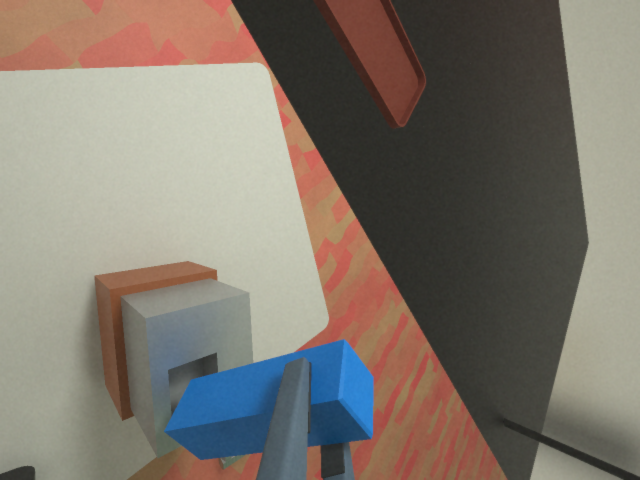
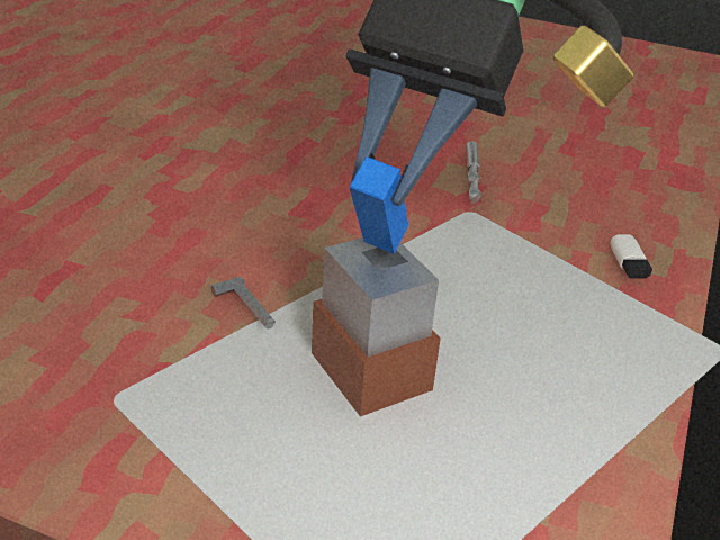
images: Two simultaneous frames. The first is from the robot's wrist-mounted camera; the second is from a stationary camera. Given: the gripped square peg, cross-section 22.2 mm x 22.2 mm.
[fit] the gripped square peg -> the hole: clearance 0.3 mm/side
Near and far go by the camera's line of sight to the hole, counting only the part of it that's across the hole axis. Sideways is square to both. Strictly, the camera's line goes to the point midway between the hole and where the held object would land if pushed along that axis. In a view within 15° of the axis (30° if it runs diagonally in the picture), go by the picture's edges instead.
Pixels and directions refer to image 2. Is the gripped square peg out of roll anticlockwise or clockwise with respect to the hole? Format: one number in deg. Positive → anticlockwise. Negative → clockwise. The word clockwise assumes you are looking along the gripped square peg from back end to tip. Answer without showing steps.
33
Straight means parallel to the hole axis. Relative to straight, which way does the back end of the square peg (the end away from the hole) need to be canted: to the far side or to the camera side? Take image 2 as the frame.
Far side
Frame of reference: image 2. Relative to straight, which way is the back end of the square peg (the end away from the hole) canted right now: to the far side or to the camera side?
Camera side
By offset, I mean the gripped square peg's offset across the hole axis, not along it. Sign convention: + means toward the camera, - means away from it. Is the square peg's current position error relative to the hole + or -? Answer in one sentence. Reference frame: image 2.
The error is -.
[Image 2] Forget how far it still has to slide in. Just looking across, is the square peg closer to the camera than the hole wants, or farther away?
farther away
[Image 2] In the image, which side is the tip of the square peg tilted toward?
Right
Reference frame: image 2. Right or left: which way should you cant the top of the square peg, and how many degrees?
Right, 7 degrees
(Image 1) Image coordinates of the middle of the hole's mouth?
x=195, y=384
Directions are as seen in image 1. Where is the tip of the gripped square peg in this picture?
x=194, y=418
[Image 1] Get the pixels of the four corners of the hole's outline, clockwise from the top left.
x=167, y=369, x=216, y=352, x=219, y=397, x=171, y=418
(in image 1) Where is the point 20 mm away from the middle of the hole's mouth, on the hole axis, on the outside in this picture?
x=214, y=403
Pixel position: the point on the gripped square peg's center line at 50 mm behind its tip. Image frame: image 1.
x=288, y=400
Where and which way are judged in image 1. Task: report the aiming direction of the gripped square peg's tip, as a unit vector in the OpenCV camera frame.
[-0.84, 0.37, 0.40]
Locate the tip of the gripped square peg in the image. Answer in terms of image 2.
x=386, y=234
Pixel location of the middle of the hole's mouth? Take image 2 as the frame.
x=384, y=256
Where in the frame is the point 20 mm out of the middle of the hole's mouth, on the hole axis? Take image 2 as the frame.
x=387, y=231
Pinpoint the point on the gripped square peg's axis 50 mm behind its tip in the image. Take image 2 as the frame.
x=379, y=200
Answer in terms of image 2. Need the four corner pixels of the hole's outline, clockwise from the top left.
x=361, y=252, x=390, y=243, x=408, y=261, x=378, y=270
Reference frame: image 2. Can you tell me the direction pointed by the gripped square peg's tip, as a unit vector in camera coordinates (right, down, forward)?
[0.12, 0.38, 0.92]
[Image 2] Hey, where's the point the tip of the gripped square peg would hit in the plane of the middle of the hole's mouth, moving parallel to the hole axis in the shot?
x=385, y=248
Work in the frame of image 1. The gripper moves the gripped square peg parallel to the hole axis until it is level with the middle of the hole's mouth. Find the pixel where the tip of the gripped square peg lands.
x=184, y=407
